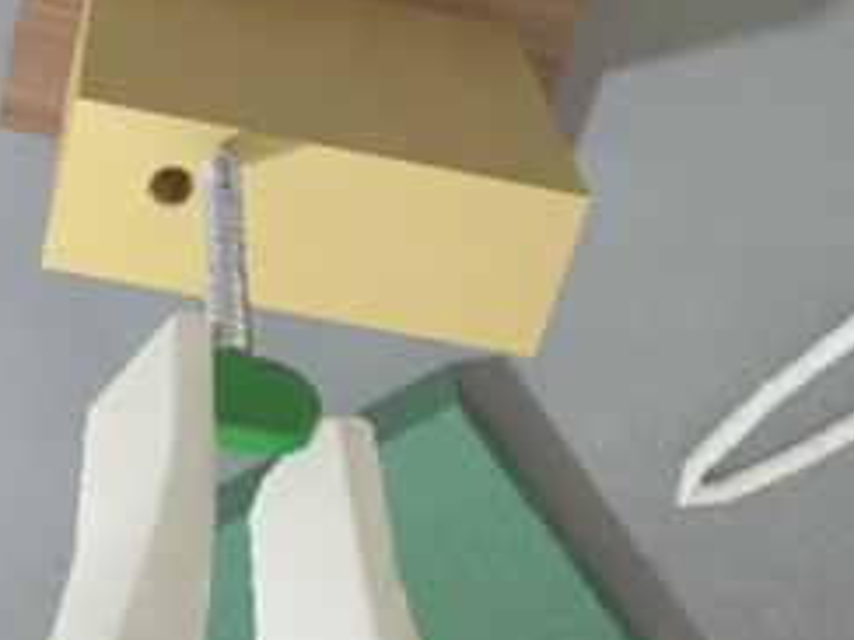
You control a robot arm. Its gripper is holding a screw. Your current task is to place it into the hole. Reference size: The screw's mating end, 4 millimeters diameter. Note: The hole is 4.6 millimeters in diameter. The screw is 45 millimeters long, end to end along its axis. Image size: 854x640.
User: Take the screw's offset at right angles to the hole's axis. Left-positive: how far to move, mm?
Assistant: 5.1 mm
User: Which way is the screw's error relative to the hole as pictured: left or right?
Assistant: Right
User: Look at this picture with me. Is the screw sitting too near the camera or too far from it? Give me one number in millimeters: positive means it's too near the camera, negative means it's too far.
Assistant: +3.7 mm
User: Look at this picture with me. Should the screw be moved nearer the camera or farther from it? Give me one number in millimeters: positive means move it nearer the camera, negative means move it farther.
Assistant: -3.7 mm
